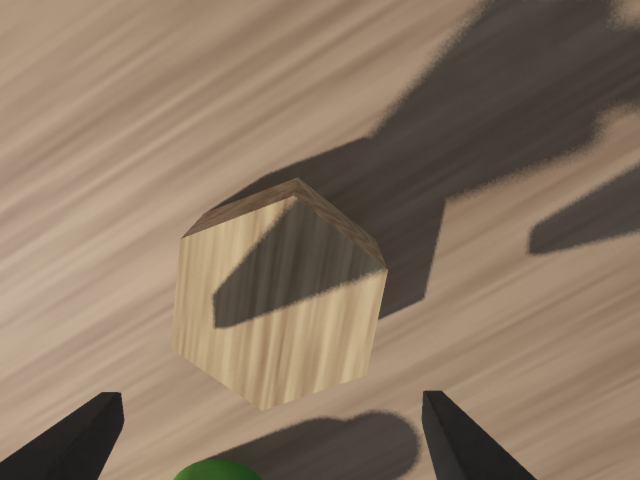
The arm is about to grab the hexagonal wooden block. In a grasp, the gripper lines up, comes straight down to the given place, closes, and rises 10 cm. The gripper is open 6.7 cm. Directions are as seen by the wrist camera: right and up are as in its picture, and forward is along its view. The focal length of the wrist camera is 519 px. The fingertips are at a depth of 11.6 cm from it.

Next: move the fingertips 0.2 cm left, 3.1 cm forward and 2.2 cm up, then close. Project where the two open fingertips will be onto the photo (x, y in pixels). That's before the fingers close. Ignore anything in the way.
[158, 294] and [393, 293]

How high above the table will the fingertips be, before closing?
2.0 cm

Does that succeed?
Yes.
